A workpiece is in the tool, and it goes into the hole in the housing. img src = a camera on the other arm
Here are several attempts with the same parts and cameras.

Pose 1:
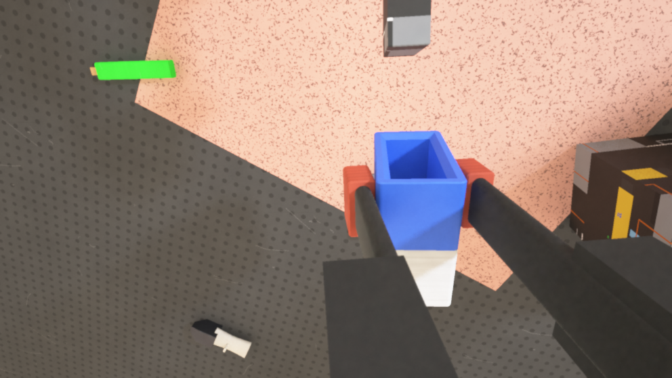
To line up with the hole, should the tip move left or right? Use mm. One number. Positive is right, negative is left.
4.2

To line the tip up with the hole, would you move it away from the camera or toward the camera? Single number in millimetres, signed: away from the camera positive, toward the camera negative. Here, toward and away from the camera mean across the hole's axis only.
8.6

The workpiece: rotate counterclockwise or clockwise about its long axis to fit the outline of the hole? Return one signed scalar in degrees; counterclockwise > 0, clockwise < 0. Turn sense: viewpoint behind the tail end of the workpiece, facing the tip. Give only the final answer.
0

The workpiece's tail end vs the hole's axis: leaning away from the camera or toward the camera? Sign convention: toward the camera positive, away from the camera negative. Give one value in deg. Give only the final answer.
-12
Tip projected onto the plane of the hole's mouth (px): [399, 162]

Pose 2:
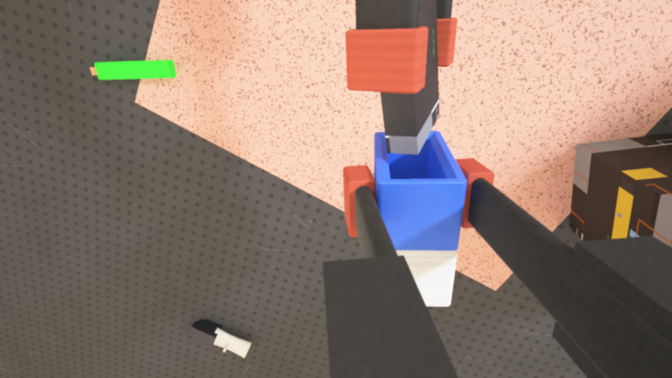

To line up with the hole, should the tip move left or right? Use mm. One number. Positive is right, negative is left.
-0.4

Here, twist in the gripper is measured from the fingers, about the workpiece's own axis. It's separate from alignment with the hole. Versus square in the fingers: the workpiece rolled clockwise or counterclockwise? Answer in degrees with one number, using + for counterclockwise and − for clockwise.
0

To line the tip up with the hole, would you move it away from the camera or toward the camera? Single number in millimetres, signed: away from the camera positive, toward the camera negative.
-4.7

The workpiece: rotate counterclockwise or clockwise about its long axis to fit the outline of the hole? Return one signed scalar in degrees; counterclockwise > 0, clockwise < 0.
22

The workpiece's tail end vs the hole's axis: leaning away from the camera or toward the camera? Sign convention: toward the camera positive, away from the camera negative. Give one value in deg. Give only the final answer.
7
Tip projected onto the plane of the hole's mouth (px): [414, 147]
